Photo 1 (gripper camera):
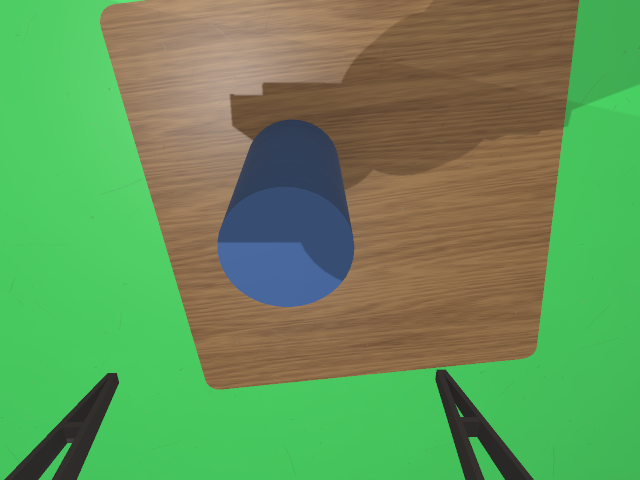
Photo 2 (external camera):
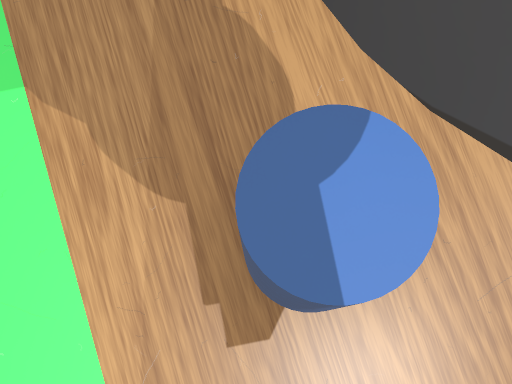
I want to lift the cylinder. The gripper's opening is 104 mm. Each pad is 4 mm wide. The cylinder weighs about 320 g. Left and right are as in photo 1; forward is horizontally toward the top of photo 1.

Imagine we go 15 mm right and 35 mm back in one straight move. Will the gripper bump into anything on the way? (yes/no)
no
